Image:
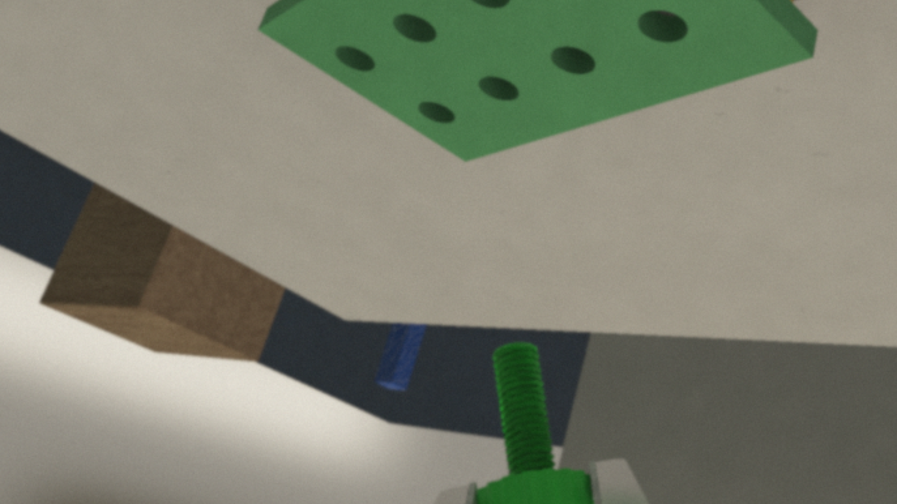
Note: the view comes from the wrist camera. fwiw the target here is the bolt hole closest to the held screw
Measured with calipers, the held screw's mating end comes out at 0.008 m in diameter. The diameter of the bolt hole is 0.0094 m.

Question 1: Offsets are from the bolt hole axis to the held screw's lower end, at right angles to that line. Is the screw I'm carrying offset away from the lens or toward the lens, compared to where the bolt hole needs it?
It's offset toward the lens.

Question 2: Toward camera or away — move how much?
6.4 mm away from the camera.

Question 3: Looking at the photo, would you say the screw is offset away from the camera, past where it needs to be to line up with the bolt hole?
No

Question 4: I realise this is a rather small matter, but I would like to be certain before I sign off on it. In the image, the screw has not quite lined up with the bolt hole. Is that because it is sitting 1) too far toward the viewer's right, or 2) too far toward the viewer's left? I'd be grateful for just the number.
1

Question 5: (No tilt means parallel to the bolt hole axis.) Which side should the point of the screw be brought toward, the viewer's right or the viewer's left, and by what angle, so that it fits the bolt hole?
The viewer's right, 21°

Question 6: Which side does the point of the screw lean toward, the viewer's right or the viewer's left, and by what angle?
The viewer's left, 21°

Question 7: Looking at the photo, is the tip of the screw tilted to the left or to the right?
To the left.

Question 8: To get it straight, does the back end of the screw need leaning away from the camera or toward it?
Away from the camera

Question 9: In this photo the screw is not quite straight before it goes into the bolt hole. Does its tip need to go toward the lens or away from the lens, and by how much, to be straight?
Toward the lens, 12°
